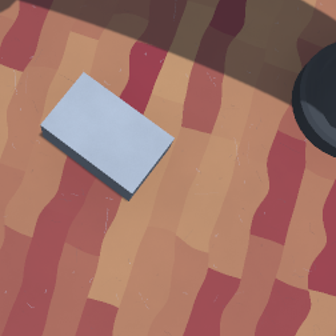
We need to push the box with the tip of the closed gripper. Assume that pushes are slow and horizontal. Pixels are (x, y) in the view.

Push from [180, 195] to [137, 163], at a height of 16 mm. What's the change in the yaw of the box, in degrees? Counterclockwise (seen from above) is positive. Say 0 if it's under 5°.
0
